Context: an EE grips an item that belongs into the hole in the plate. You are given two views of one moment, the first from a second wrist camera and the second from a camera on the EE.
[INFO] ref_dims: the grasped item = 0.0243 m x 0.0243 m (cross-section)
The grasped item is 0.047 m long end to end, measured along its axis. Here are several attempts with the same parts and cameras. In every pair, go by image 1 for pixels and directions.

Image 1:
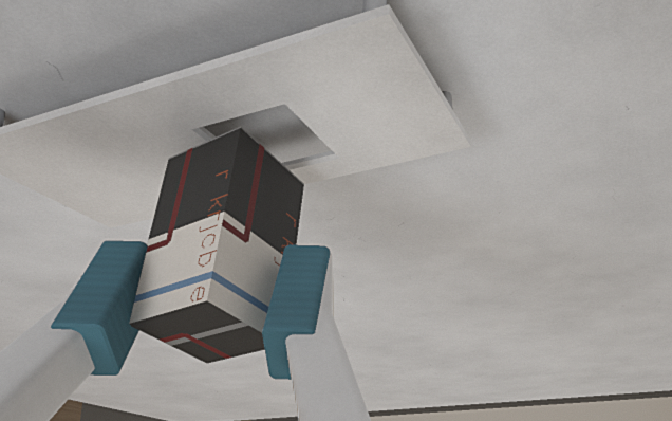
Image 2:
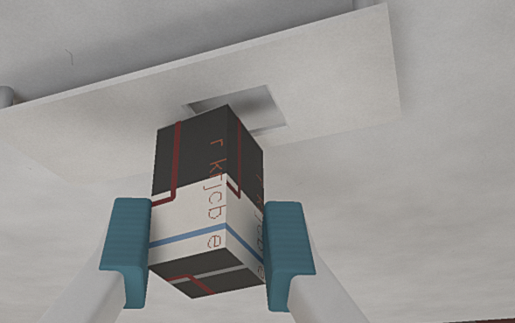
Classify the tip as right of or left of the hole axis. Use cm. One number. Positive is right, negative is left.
-0.7

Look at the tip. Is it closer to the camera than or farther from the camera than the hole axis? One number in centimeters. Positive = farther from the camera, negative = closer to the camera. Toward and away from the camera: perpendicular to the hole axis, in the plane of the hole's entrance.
0.5

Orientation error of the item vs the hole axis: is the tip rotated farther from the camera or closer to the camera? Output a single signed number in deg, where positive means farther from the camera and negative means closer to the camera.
9

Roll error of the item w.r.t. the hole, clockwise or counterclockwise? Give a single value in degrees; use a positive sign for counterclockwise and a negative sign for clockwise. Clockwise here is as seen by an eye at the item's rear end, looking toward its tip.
8

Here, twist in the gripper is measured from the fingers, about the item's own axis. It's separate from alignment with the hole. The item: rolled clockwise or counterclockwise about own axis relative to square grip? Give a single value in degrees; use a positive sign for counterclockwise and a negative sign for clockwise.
31

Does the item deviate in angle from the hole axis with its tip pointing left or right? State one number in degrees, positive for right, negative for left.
5

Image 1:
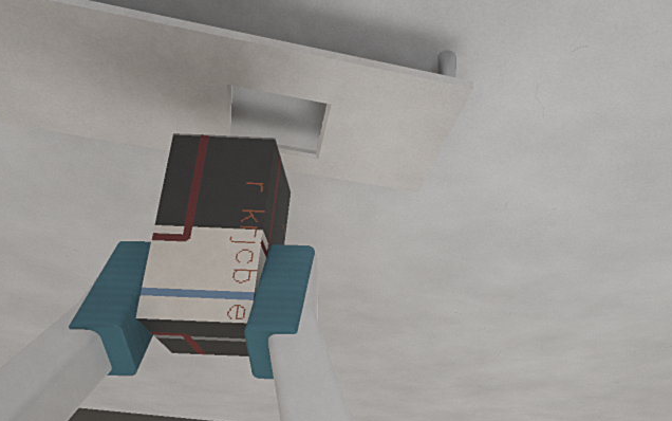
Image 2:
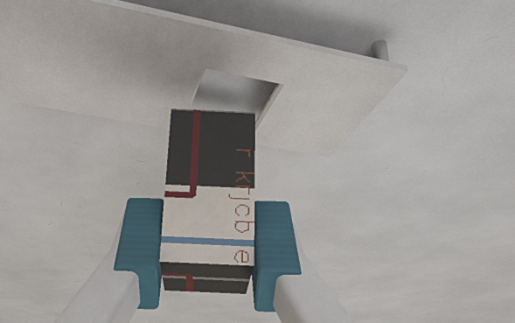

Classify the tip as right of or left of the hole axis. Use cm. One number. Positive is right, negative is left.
-0.9

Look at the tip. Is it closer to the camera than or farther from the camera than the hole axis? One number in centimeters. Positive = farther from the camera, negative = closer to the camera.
-0.8

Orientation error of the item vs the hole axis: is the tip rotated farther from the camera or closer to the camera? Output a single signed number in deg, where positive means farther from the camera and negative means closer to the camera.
0

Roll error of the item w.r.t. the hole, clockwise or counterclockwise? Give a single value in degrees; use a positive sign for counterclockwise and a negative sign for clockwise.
14

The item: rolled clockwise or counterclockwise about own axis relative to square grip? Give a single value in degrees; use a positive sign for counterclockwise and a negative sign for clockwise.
0

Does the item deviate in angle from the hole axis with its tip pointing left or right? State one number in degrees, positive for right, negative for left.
1

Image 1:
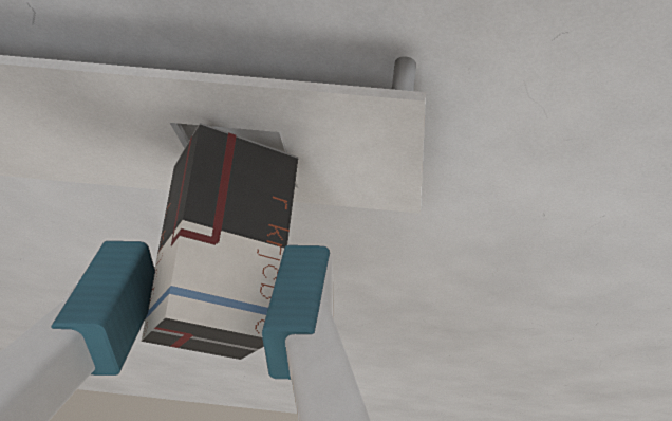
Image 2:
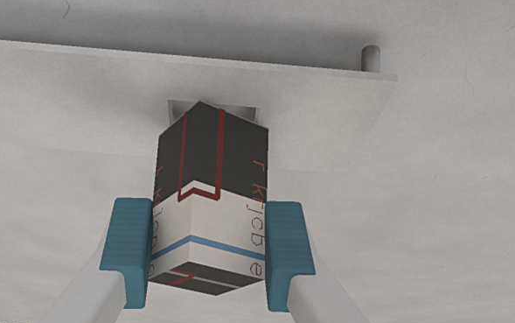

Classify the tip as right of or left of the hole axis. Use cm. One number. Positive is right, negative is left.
-0.1

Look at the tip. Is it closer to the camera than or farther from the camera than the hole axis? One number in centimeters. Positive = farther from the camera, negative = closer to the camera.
-0.2

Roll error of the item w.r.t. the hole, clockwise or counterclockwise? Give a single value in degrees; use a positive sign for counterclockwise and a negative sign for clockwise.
-32

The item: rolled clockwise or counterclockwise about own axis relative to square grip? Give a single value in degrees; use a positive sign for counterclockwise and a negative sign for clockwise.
-31

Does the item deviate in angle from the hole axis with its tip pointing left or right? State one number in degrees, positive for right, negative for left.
-2

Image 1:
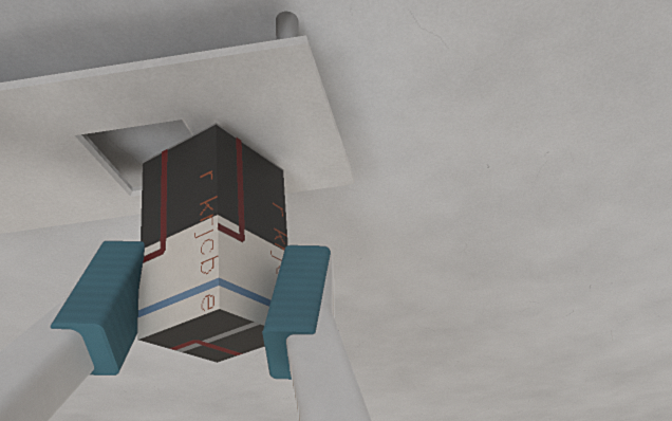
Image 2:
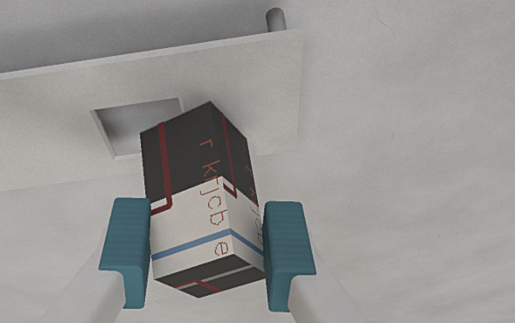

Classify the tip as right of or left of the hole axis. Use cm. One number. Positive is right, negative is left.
1.5

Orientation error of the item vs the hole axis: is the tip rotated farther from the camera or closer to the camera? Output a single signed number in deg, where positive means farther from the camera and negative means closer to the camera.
-1

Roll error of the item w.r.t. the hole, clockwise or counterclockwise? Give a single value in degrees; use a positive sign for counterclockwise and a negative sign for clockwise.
23

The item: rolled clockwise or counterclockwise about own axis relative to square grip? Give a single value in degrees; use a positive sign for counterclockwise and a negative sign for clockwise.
30

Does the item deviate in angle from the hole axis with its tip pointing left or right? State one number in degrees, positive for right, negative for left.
-2

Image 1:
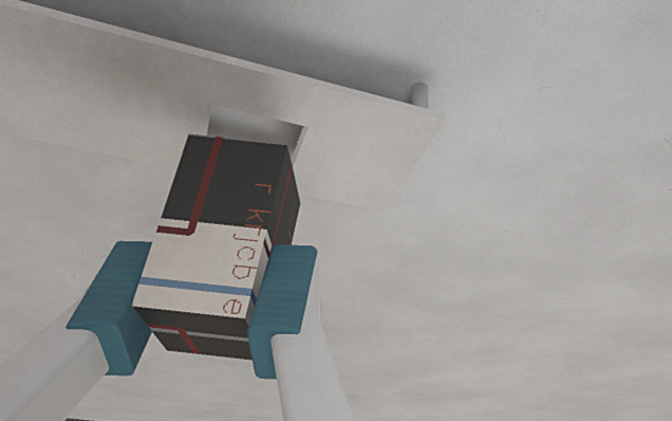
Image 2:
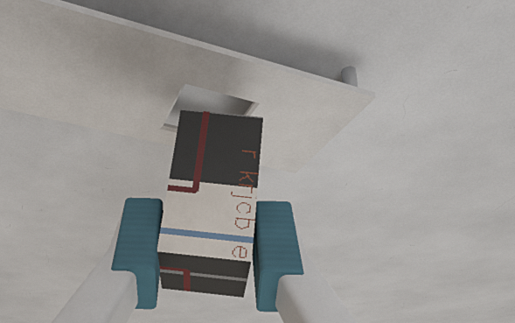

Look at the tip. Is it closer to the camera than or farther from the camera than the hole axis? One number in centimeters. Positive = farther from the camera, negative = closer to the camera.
-1.5

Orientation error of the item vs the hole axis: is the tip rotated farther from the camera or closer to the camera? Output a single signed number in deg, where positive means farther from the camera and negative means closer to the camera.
3

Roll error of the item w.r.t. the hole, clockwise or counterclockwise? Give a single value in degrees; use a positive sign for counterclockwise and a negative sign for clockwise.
20

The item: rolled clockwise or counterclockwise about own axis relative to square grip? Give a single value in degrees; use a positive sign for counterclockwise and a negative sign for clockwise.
0

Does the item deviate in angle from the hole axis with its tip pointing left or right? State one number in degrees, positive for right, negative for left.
7
